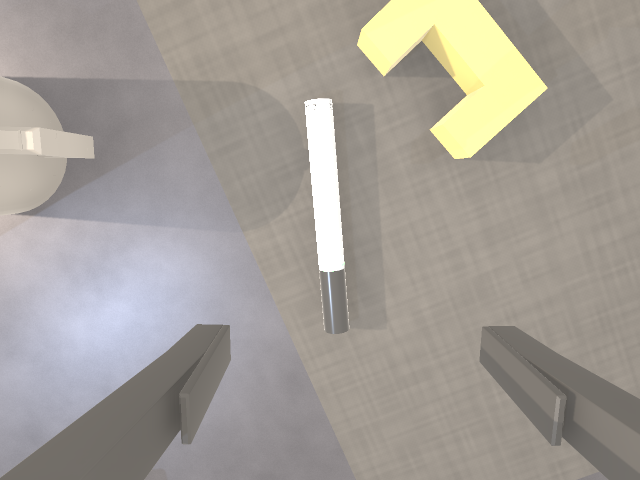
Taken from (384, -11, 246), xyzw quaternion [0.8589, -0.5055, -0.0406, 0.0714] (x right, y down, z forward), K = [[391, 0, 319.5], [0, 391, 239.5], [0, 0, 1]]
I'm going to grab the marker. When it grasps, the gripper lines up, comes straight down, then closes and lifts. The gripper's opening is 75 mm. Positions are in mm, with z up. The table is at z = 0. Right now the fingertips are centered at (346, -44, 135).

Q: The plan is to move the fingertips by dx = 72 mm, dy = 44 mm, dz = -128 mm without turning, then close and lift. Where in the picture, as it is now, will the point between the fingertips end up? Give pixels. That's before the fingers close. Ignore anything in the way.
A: (331, 116)

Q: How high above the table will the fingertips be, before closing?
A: 6 mm

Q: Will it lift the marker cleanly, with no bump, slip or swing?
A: Yes
